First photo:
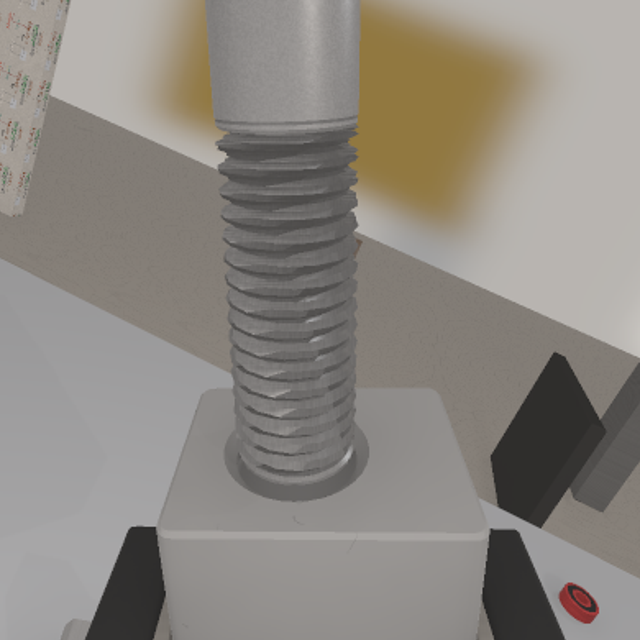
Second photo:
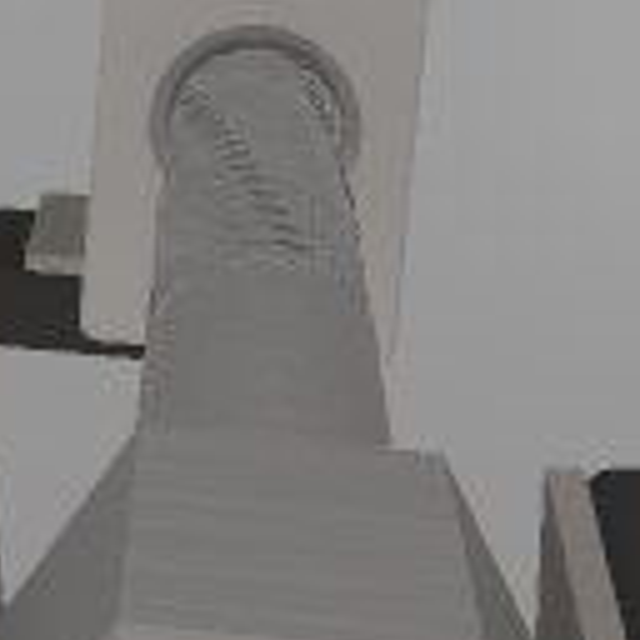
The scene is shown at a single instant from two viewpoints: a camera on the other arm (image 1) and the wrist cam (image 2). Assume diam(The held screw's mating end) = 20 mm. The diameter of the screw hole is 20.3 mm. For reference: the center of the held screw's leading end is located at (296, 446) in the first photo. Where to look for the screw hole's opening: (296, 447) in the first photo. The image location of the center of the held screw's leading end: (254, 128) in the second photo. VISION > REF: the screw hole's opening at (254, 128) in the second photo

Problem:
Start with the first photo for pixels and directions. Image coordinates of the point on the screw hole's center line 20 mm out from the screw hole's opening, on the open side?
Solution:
(293, 341)

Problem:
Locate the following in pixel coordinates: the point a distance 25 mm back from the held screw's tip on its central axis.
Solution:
(292, 311)

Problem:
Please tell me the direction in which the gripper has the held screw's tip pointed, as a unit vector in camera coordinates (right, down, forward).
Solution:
[0.03, 0.94, 0.34]

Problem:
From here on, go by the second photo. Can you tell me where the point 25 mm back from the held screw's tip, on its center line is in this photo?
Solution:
(257, 222)

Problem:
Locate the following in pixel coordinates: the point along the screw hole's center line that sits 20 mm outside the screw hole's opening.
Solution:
(256, 200)

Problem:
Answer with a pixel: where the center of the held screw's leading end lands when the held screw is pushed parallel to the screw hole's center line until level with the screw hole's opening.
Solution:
(254, 128)

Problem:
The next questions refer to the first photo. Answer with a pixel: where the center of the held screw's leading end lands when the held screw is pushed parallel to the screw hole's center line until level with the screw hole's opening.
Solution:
(296, 447)

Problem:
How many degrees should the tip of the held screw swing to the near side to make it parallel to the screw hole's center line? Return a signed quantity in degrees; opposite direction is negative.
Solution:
0
